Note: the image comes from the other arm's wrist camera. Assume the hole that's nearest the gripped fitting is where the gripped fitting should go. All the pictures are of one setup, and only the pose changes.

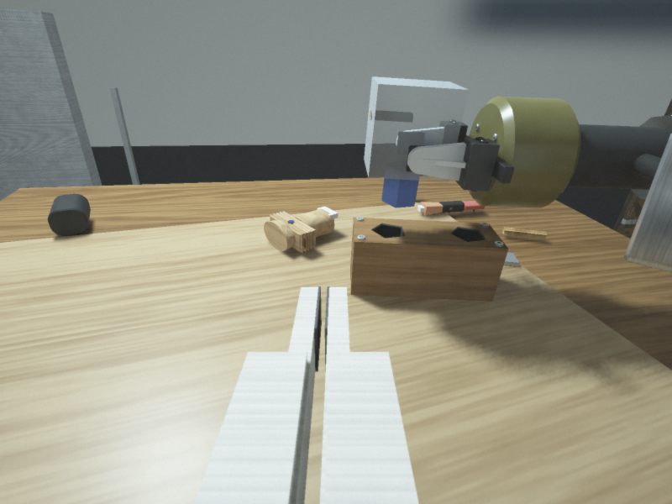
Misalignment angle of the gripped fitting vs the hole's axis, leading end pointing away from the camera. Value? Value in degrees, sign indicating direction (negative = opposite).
+1

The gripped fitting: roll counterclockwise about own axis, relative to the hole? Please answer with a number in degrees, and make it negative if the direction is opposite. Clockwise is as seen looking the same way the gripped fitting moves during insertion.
+2
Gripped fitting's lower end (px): (398,201)
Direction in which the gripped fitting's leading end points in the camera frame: [-0.06, 0.86, 0.51]

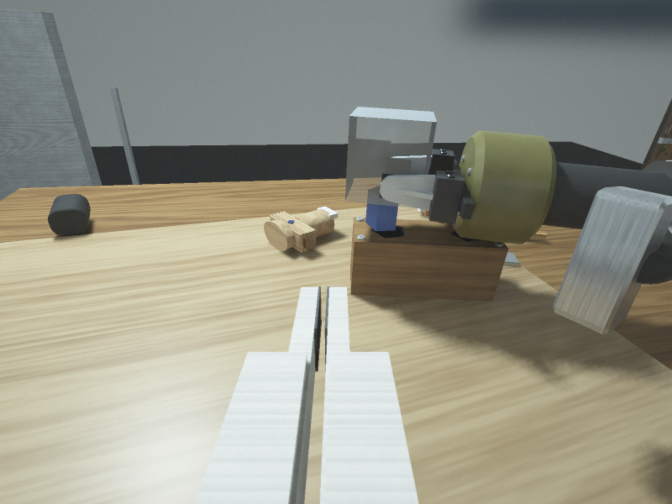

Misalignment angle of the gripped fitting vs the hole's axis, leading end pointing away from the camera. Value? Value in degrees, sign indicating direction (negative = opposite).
0

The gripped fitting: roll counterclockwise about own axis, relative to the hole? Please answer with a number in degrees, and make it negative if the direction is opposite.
-9

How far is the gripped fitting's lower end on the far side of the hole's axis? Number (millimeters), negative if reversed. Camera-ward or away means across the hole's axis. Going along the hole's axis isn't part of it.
-1.1
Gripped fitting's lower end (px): (382,225)
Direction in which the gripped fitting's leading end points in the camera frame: [-0.04, 0.87, 0.49]

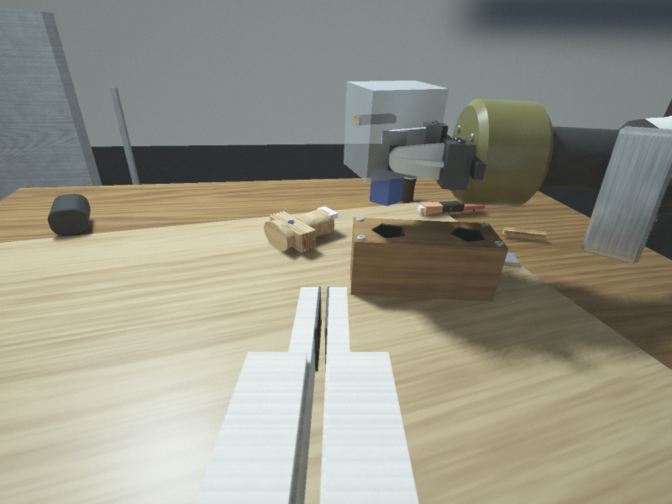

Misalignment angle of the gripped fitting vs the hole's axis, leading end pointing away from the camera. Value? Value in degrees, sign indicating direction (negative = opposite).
+2

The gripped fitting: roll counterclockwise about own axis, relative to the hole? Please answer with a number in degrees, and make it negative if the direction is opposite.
+22

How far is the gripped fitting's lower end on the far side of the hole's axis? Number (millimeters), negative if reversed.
+9.8
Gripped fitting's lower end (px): (384,199)
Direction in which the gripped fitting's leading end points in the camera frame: [-0.03, 0.86, 0.52]

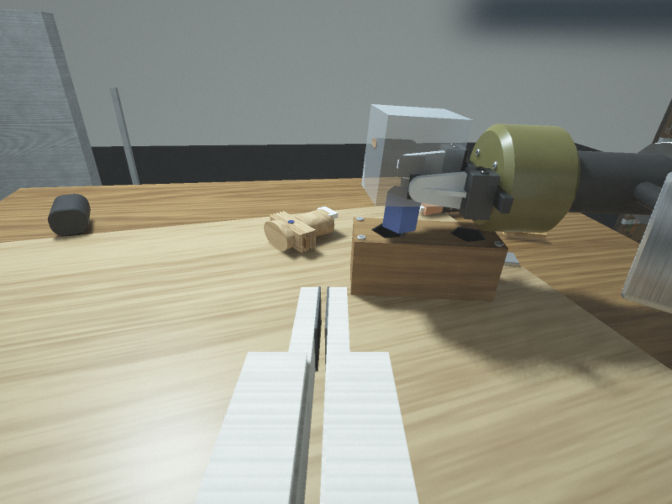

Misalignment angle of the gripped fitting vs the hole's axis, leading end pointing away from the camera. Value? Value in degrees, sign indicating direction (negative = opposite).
-1

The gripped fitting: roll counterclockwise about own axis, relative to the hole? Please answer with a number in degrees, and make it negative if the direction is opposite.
+11

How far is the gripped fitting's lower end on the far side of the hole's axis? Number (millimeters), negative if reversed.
-7.5
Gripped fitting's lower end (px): (398,226)
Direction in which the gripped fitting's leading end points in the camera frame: [-0.08, 0.87, 0.48]

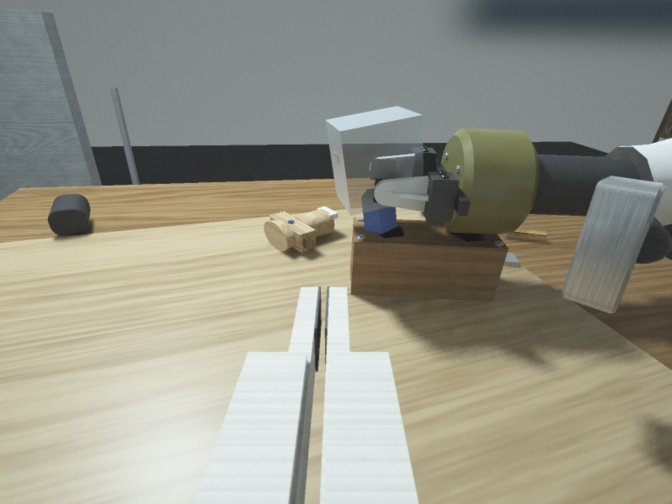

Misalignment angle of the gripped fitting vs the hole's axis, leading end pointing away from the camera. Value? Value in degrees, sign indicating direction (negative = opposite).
+3

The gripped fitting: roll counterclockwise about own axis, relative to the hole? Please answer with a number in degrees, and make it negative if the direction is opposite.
+15
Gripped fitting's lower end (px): (380,226)
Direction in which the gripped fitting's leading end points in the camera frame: [0.14, 0.85, 0.51]
